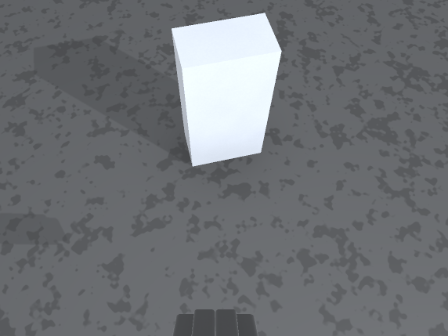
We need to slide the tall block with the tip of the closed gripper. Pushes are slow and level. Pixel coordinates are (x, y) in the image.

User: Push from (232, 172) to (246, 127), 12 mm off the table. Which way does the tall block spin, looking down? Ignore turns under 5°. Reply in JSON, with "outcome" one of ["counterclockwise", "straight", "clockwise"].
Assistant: {"outcome": "counterclockwise"}
